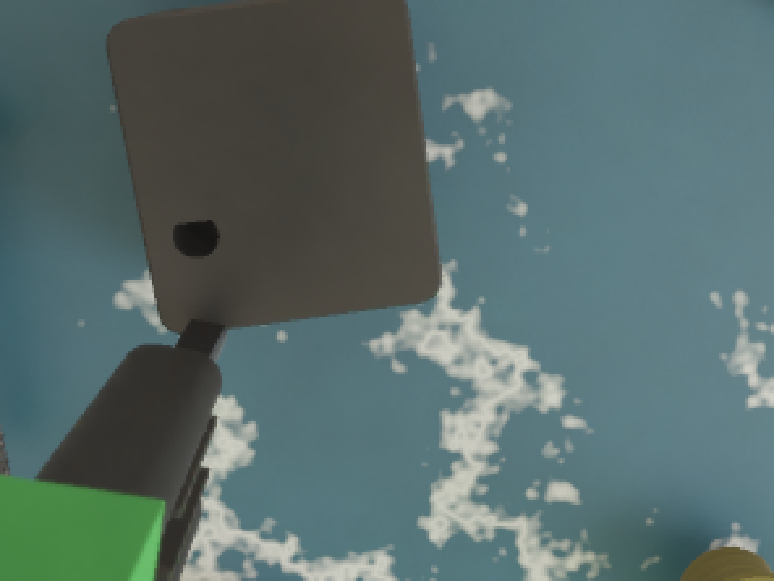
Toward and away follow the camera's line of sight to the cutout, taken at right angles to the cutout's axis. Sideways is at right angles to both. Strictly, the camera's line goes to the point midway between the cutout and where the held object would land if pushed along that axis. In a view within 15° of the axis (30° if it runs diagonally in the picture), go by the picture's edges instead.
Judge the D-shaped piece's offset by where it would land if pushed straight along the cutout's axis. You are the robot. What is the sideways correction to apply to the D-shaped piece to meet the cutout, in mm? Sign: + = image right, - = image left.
-9 mm

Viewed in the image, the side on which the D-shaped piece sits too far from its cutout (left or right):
Right

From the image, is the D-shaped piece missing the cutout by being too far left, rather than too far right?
No

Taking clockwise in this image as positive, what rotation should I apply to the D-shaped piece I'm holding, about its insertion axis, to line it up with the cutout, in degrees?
-17°

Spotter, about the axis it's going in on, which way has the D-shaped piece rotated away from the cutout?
Clockwise

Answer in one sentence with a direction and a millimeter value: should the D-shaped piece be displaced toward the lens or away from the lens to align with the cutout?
It should be displaced 15 mm toward the lens.
